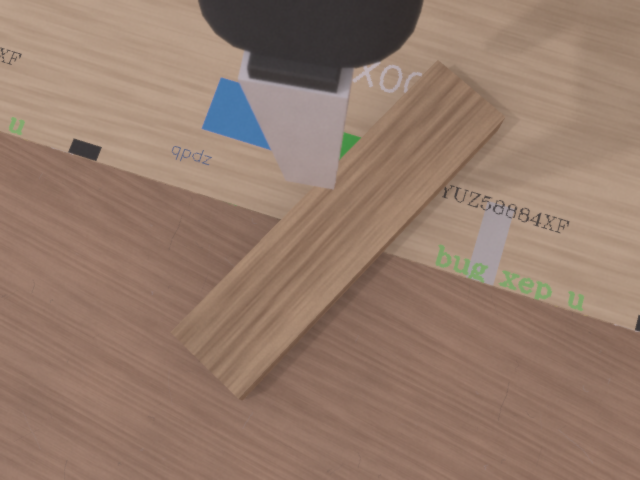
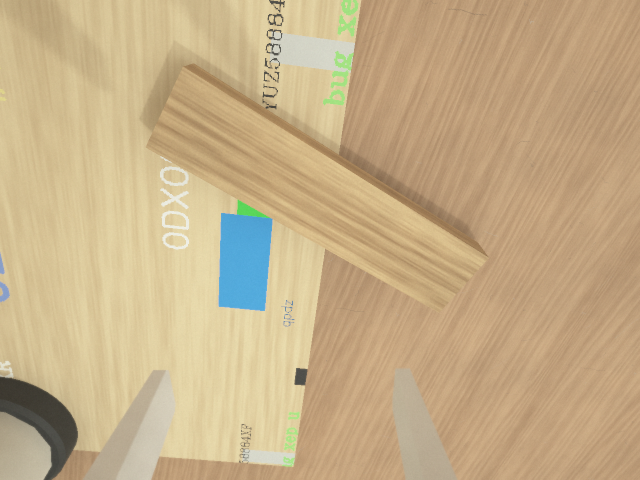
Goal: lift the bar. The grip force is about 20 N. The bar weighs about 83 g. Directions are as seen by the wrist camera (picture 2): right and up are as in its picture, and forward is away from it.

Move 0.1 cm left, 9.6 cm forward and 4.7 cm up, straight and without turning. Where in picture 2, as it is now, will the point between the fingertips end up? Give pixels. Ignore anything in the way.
(297, 228)

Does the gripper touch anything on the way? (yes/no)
no

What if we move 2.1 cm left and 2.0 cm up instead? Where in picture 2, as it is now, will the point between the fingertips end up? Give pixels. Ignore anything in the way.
(208, 316)

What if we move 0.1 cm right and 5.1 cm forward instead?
(295, 343)

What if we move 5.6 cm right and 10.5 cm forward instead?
(408, 319)
